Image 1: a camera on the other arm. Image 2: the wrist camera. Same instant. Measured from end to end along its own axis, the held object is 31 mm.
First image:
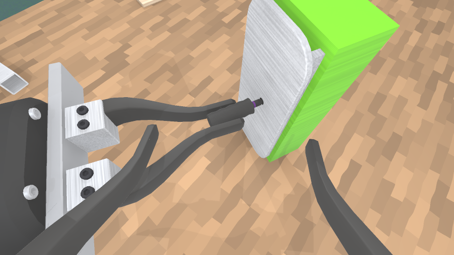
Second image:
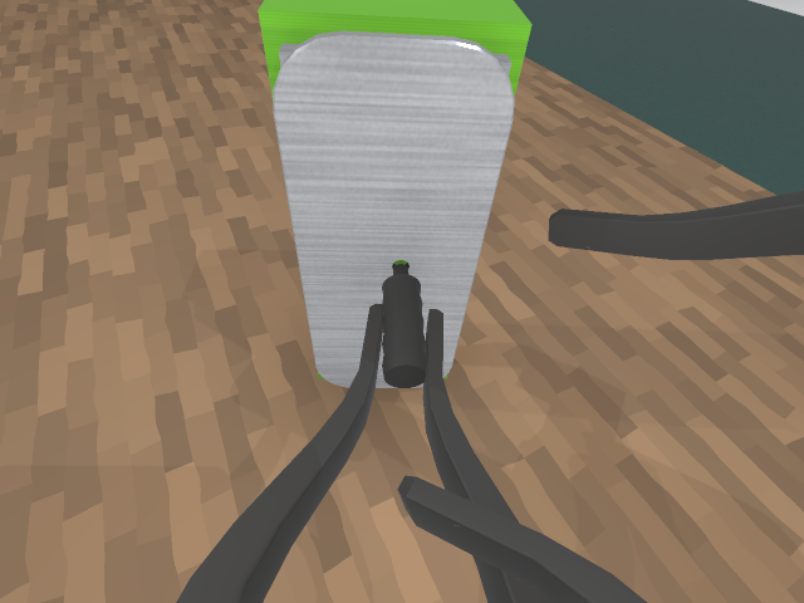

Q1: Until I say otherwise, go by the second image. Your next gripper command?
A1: It's lined up and straight, so slide it straight in.
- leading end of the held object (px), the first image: (261,101)
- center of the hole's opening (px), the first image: (261,101)
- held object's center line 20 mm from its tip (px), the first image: (228,114)
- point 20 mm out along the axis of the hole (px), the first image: (228,114)
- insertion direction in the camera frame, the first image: [0.90, -0.38, 0.23]
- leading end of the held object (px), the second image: (400,267)
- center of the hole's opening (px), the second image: (400,266)
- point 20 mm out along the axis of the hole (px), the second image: (403,331)
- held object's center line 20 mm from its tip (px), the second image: (403,333)
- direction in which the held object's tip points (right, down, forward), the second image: [-0.03, -0.74, 0.67]
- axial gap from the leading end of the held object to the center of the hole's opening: 0.2 mm
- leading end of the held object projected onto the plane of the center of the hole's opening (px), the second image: (400,267)
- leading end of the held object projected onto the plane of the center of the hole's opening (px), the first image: (261,101)
